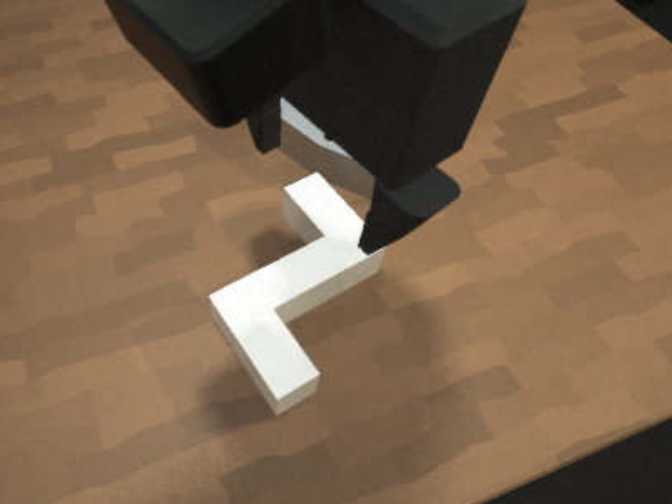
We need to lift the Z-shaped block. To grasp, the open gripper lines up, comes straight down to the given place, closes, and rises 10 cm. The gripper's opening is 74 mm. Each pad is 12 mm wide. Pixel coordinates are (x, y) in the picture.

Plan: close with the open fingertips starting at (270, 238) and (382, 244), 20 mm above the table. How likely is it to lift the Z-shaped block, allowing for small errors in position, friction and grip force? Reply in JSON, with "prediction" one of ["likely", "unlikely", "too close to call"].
{"prediction": "too close to call"}
